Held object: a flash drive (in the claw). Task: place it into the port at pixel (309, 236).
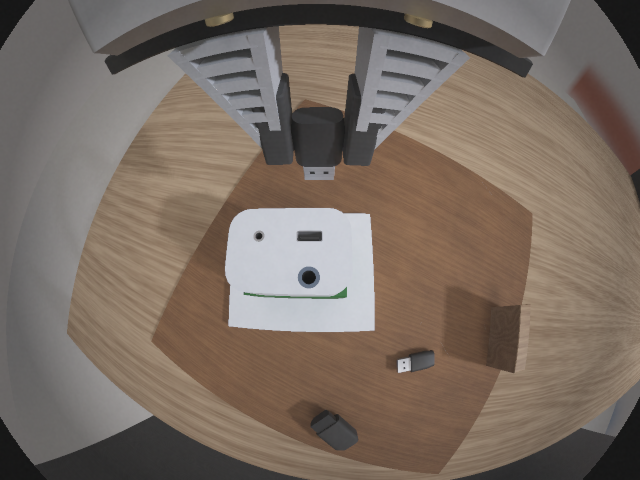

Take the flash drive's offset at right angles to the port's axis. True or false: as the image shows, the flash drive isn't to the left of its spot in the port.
True

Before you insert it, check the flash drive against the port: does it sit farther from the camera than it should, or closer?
Farther

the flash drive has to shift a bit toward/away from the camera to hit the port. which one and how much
toward, 16 mm

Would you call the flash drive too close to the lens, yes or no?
No
